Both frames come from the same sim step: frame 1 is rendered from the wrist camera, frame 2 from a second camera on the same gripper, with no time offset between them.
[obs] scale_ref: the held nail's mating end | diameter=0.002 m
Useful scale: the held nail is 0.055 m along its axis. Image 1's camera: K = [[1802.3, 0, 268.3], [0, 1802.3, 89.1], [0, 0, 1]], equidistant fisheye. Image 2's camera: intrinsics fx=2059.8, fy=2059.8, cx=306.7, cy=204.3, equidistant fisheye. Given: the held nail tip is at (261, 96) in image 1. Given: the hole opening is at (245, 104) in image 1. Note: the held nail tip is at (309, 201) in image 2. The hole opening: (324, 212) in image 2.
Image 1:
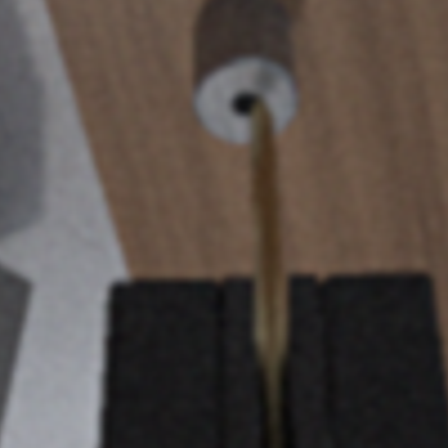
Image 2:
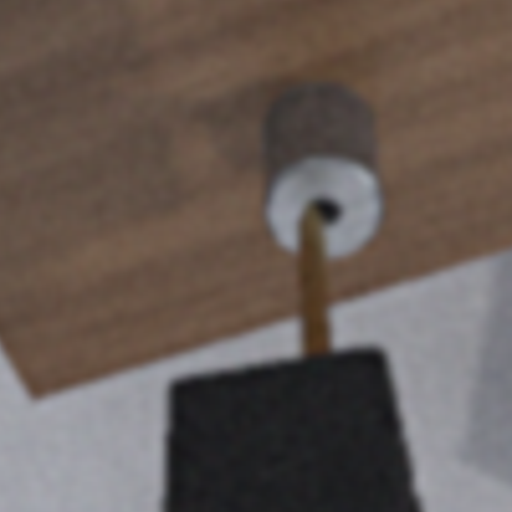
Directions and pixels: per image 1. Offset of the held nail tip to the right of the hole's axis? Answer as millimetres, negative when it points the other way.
1
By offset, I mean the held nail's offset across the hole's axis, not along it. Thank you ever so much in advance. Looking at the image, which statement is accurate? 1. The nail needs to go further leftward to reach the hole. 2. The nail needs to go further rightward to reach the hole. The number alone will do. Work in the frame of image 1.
1
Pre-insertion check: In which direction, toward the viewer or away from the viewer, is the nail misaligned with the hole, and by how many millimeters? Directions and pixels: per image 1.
Toward the viewer, 1 mm
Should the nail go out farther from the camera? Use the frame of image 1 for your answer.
Yes
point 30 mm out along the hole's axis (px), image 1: (254, 366)
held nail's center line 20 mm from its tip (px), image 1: (267, 260)
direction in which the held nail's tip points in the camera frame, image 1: [-0.03, -0.57, 0.82]
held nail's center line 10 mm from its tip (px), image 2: (313, 289)
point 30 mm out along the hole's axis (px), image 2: (341, 510)
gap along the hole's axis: 0 mm
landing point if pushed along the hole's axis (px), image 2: (309, 200)
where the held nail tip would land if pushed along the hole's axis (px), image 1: (261, 95)
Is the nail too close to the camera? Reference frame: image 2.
Yes.
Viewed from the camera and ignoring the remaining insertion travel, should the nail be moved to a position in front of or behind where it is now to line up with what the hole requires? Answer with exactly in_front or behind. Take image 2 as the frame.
behind
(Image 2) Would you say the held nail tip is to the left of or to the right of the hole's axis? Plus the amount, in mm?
1 mm left
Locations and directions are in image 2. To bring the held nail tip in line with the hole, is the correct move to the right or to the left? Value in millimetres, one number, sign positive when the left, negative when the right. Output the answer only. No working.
-1
